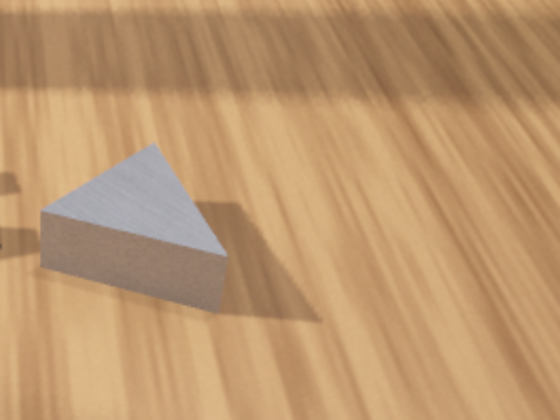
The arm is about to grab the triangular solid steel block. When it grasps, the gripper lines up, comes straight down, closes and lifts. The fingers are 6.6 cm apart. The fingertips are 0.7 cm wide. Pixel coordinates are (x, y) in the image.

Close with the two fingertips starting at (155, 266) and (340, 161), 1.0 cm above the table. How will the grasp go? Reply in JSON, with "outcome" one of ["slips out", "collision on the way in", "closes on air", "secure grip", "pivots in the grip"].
{"outcome": "collision on the way in"}
